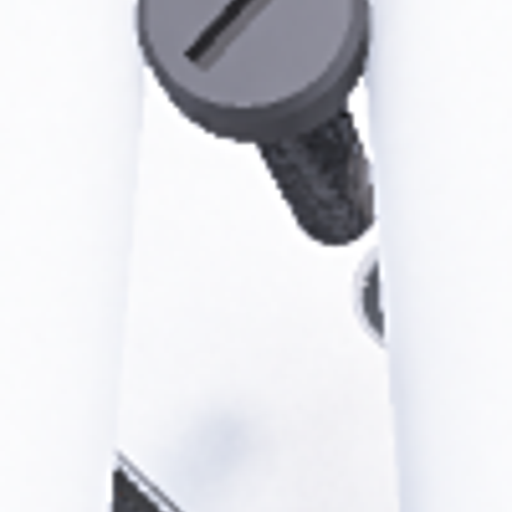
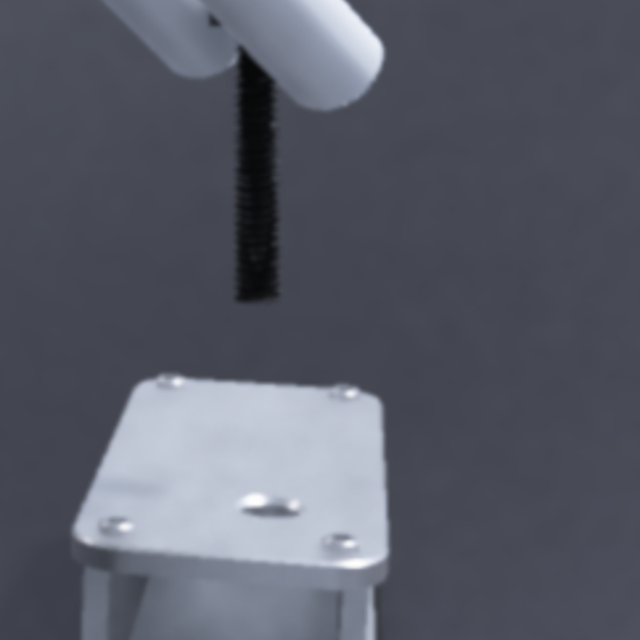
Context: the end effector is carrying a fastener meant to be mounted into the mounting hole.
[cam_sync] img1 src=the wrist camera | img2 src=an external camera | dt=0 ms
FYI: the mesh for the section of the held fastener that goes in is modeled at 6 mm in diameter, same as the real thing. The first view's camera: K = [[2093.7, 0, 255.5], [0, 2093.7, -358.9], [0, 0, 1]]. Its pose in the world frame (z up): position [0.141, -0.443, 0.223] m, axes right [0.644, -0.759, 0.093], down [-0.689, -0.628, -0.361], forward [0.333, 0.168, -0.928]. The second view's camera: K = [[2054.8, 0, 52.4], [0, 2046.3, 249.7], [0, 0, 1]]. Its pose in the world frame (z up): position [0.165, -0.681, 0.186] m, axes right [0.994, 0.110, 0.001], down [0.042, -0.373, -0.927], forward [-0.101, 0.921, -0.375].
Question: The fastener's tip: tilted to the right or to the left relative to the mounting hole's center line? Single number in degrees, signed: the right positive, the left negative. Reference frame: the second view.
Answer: 3
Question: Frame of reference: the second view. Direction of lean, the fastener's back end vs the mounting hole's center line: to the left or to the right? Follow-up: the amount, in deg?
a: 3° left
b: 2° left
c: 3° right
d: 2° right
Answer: a
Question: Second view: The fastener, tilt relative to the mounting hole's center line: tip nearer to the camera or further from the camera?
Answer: nearer
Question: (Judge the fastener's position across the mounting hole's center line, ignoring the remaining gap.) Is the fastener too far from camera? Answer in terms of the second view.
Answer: Yes
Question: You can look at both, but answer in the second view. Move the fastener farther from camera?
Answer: No
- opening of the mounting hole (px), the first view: (410, 294)
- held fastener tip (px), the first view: (336, 202)
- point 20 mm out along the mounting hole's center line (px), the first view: (412, 228)
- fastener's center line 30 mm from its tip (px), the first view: (271, 57)
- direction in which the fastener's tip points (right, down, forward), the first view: [0.15, 0.48, 0.86]
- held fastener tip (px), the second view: (257, 301)
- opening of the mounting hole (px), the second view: (269, 507)
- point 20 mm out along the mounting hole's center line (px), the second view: (278, 349)
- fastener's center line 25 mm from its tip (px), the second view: (256, 98)
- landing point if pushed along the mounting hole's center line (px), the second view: (247, 496)
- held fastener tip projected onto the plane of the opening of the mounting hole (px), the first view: (344, 288)
